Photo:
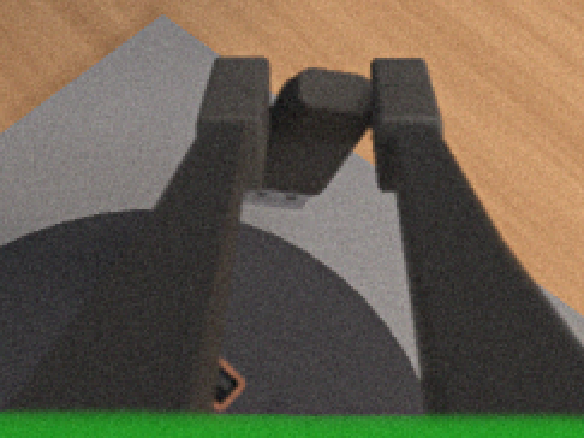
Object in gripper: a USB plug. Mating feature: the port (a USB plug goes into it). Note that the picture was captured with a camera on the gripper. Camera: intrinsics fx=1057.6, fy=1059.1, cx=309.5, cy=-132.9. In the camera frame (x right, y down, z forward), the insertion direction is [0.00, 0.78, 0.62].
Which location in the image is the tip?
[270, 194]
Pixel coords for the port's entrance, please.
[205, 370]
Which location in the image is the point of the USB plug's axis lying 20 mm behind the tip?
[296, 153]
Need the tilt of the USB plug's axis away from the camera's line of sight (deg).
22.9
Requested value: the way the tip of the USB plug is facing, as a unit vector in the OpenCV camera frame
[-0.24, 0.58, 0.78]
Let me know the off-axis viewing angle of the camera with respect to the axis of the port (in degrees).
26.6
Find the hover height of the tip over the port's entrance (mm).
14.8
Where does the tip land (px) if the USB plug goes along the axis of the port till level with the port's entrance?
[272, 240]
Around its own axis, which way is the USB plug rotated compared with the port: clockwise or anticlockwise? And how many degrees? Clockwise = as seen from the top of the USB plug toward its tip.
41.1° anticlockwise
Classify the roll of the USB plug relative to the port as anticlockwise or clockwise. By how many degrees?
41.1° anticlockwise
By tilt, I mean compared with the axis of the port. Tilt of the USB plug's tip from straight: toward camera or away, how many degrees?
Away, 16.4°
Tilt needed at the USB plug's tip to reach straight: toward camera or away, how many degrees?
Toward, 16.4°
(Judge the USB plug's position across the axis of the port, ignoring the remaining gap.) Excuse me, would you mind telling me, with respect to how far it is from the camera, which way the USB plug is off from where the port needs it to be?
Too far from the camera
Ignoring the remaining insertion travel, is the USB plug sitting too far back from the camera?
Yes.
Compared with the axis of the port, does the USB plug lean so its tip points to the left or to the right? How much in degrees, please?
12.4° left
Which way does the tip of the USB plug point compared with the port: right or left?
Left
